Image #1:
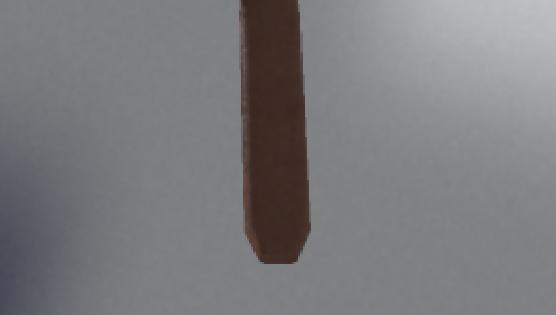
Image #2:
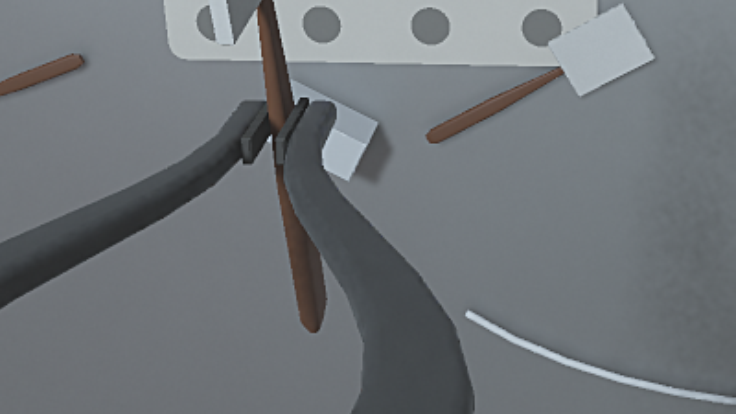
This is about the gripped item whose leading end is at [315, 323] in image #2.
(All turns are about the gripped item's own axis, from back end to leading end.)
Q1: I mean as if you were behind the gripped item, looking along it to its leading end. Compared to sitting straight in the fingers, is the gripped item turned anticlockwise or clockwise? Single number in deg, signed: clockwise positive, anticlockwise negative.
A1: 8
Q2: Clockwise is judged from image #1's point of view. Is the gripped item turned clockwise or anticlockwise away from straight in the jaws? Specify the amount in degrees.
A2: anticlockwise, 8°
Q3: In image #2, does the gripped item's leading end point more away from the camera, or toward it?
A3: away
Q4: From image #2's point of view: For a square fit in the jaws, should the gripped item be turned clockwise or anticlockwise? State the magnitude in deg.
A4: anticlockwise, 8°
